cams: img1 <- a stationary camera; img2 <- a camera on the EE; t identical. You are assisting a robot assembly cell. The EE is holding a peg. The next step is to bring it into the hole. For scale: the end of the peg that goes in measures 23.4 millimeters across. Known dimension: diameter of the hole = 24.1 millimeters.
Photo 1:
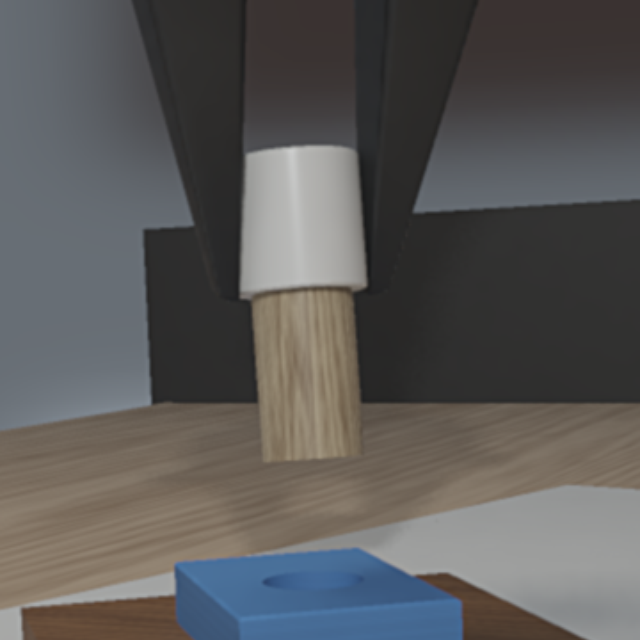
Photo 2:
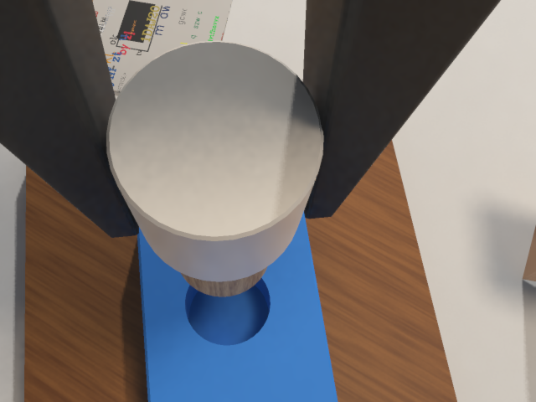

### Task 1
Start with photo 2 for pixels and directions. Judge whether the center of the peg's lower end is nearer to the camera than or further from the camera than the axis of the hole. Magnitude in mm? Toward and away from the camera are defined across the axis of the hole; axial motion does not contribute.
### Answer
further, 5.6 mm
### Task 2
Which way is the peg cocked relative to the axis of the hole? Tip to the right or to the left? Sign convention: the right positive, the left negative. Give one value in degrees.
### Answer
-1
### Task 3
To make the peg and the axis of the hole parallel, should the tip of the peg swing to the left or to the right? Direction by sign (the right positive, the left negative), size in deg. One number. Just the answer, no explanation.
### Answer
1
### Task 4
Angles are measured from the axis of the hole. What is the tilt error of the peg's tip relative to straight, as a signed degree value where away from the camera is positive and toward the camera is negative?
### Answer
+6°
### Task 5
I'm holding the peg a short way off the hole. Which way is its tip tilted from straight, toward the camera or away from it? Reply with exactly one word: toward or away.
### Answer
away
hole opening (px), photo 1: [313, 580]
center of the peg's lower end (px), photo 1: [313, 458]
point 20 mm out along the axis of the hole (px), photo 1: [309, 496]
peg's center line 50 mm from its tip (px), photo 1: [298, 242]
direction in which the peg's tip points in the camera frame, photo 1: [0.07, 1.00, 0.02]
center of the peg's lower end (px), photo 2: [222, 248]
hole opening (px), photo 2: [227, 302]
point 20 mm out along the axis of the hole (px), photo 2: [225, 282]
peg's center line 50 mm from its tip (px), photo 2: [218, 180]
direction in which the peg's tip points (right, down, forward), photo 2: [-0.05, 0.30, 0.95]
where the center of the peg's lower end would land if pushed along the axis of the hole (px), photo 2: [226, 283]
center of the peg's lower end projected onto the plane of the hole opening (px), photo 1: [318, 584]
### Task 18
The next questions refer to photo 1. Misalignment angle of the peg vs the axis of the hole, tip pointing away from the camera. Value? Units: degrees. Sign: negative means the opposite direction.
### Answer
-6
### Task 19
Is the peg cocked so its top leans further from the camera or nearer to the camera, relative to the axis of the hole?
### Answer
further
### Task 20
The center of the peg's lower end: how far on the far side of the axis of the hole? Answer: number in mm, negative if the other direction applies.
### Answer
-5.5
